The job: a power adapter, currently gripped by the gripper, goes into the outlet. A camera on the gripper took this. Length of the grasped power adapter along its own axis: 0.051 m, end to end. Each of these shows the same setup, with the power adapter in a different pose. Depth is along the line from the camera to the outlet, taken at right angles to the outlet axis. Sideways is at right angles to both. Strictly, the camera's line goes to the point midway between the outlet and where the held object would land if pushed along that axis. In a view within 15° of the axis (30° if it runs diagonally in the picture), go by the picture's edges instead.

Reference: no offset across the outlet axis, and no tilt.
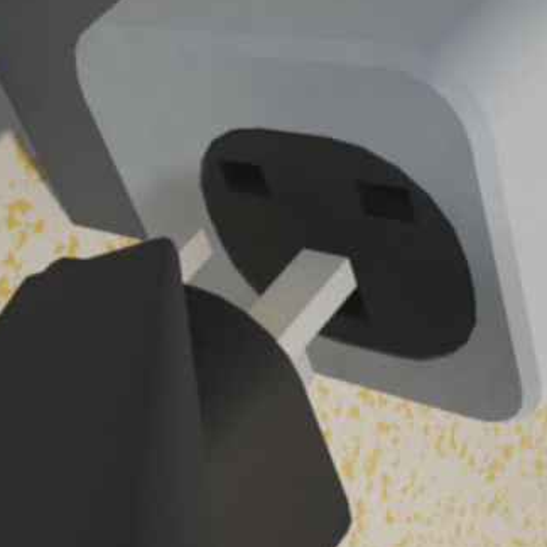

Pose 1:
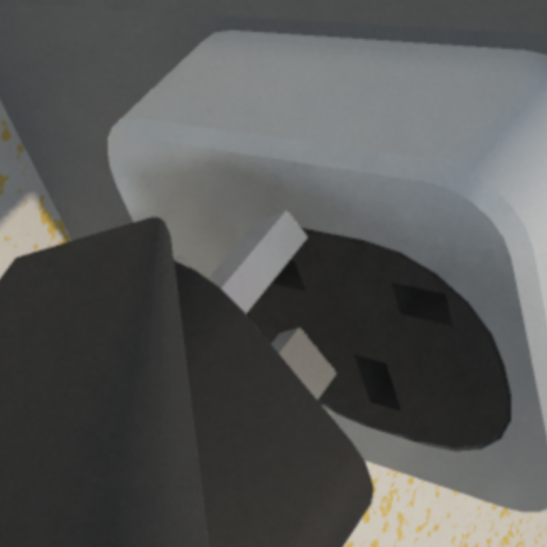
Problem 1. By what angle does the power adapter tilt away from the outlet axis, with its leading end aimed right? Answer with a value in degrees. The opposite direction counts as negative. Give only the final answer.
-2

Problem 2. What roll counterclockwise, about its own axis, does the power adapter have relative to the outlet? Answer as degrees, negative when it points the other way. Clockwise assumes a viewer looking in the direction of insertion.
+26
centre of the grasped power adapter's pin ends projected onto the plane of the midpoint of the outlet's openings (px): (298, 279)
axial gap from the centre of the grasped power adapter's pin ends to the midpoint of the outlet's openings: 5.4 mm
